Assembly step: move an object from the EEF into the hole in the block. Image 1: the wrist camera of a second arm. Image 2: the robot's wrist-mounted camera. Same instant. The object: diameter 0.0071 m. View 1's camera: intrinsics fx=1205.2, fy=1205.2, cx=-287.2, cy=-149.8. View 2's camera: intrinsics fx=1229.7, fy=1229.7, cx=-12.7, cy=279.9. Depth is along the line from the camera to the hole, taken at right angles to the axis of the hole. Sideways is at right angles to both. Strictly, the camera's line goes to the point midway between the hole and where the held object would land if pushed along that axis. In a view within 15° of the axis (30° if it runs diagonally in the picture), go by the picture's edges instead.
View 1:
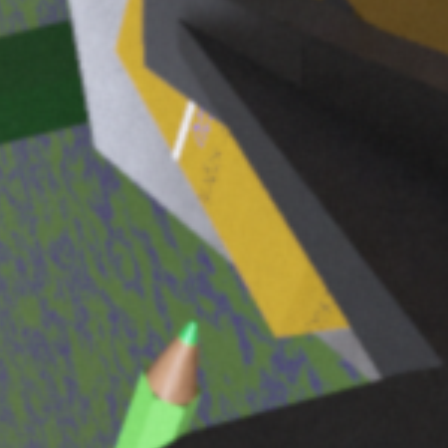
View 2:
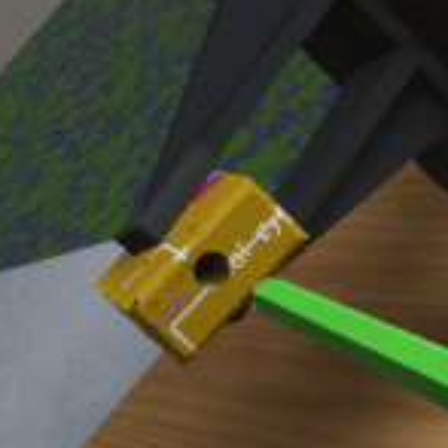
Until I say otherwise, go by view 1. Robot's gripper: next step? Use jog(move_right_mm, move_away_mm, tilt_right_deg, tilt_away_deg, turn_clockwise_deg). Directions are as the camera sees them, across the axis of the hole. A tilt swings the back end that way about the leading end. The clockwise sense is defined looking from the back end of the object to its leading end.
jog(0.0, 0.2, 0, 0, 0)
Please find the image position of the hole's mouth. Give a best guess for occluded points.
[248, 177]
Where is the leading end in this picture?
[194, 321]
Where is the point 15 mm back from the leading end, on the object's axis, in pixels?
[168, 391]
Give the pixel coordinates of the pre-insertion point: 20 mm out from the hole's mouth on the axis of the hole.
[206, 290]
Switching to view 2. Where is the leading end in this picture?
[249, 286]
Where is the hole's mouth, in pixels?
[212, 269]
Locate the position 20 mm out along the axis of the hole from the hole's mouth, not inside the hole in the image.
[240, 283]
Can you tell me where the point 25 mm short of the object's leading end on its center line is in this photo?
[295, 307]
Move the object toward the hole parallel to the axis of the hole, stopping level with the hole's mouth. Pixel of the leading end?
[212, 269]
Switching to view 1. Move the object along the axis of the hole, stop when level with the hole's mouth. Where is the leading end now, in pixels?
[247, 178]
